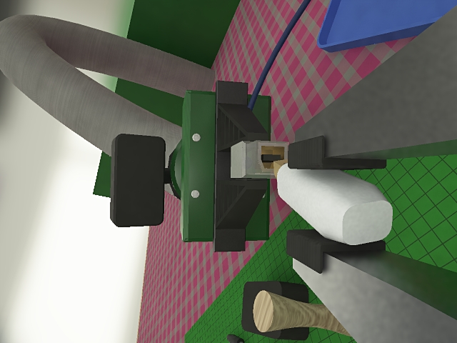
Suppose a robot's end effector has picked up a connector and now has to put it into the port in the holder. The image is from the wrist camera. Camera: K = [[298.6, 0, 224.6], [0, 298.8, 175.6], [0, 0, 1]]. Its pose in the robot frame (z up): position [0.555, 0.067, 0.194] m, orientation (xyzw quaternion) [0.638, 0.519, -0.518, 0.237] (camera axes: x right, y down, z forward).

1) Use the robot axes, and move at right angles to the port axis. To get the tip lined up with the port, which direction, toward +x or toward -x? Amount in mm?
-x, 3.9 mm
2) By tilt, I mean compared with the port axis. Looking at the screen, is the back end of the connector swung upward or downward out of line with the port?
downward
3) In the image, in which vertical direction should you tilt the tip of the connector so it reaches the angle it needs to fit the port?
Down
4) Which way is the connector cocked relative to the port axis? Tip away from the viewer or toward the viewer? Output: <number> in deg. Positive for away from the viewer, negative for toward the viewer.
2
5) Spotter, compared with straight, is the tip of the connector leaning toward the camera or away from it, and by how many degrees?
Away from the camera, 2°
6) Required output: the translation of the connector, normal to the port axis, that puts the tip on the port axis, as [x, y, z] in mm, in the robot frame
[-3.9, 1.1, 3.0]
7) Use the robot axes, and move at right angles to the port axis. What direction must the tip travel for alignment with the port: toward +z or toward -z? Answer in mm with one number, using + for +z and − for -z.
3.0
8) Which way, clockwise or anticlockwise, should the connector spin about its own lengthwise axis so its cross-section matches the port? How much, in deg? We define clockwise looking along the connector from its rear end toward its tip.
Clockwise, 10°
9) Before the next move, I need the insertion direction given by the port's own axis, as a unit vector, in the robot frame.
[-0.39, -0.91, -0.18]
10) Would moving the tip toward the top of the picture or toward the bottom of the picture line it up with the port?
Up
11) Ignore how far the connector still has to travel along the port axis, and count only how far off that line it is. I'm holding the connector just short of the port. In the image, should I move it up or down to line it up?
up
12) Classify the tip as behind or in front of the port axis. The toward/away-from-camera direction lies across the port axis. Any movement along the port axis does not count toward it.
Behind
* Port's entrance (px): (272, 157)
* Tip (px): (285, 170)
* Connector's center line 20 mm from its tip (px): (312, 187)
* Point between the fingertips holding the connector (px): (315, 199)
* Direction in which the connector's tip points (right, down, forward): [-0.18, -0.26, 0.95]
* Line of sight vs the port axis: 20°
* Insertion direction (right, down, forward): [-0.19, 0.01, 0.98]
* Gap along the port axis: 6.4 mm
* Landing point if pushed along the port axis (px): (278, 170)
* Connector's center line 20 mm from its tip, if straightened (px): (314, 167)
